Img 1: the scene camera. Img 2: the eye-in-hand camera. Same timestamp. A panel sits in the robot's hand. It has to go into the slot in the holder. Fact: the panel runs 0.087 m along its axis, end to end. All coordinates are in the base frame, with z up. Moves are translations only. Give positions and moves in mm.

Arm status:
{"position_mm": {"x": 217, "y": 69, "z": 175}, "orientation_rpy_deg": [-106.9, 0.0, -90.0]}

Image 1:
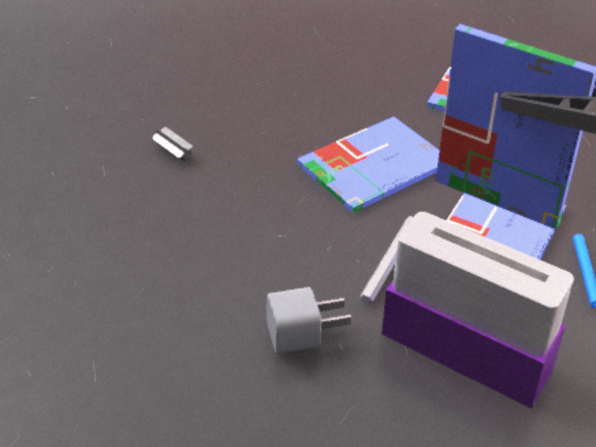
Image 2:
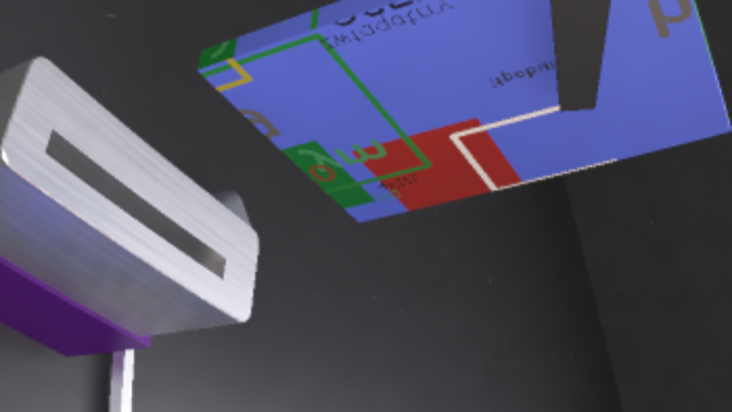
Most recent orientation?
[-106.9, 0.0, -90.0]
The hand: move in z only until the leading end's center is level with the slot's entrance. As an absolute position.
{"x": 217, "y": 69, "z": 135}
